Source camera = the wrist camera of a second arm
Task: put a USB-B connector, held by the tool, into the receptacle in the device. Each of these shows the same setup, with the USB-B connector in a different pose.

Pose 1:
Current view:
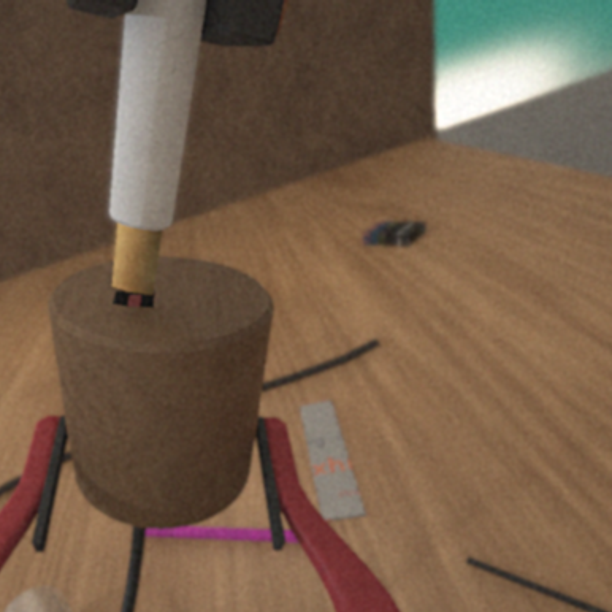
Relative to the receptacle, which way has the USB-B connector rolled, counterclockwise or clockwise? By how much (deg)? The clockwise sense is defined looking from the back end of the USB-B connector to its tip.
Counterclockwise, 2.1°
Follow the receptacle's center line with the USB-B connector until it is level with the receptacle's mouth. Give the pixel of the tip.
[133, 303]

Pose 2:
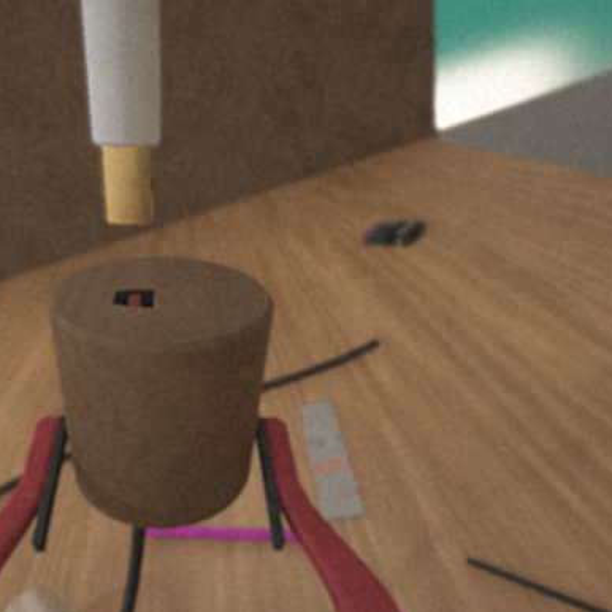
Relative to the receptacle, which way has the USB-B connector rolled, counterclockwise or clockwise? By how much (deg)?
0.0°
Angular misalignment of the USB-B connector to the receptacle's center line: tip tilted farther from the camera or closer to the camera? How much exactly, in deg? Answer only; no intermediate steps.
0.0°
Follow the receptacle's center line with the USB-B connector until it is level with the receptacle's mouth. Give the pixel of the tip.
[134, 297]
